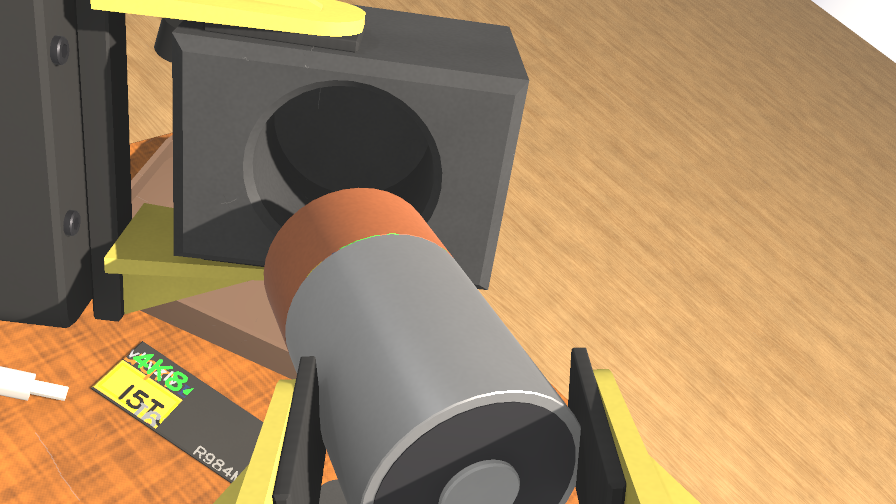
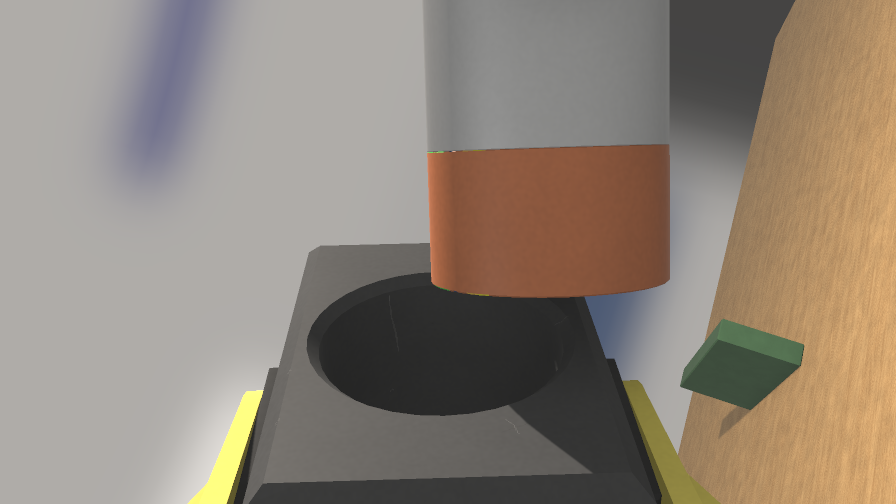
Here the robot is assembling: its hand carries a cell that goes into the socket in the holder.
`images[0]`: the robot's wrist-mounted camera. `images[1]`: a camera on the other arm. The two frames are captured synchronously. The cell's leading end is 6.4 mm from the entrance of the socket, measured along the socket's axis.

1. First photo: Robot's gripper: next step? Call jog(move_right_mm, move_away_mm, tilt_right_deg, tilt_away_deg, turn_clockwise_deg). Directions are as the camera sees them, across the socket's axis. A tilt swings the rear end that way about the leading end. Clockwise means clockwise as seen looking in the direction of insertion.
jog(-4.0, -15.2, -20, 2, 0)
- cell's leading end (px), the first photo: (350, 265)
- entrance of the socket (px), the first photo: (343, 176)
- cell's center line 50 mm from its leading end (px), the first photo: (447, 437)
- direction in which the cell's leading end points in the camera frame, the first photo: [-0.37, -0.48, 0.79]
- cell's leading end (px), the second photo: (548, 280)
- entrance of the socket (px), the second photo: (440, 333)
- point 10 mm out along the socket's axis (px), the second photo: (439, 270)
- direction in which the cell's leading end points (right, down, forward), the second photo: [0.03, 0.99, 0.11]
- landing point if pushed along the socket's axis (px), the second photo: (547, 319)
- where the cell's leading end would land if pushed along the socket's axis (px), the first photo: (352, 249)
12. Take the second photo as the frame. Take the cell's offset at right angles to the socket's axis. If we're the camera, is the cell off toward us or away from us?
away from us
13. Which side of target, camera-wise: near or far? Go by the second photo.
Far.
